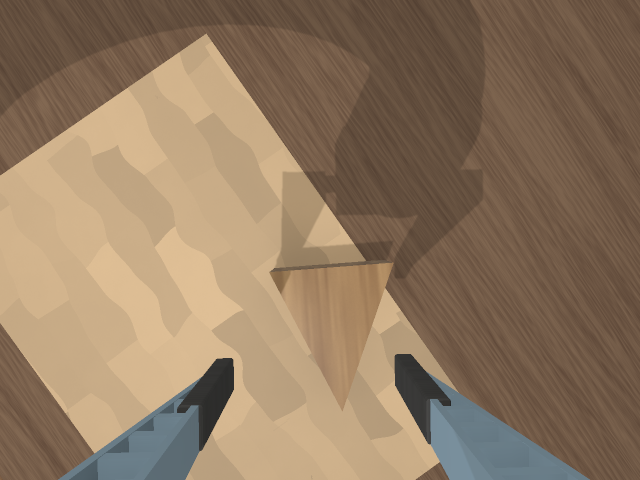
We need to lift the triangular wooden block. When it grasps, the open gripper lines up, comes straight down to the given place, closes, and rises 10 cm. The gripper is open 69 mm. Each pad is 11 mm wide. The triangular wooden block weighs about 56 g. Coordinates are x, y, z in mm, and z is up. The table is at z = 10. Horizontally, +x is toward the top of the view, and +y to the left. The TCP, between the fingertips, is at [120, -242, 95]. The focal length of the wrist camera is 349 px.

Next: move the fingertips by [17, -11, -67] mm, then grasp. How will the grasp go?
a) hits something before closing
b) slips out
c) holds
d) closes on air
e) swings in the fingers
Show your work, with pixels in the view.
Open fingertips: [275, 305] and [386, 302]
Their height above the table: 18 mm
Way in: clear.
The fingers overlap it by 11 mm from their tips.
Width at the pads: 58 mm
Once gripped, the pads press on it about 25° from head-on.
Weight: about 56 g
Center of mass: [333, 310], 5 mm horizontally from the middle of where it's gripped
The pads can hold that.
Answer: c

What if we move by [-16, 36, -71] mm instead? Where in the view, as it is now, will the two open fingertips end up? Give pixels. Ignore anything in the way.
[201, 356] and [311, 354]

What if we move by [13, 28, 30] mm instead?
[130, 370] and [333, 365]

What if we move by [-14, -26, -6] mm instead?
[294, 399] and [448, 395]

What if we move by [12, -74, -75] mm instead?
[375, 309] and [480, 307]
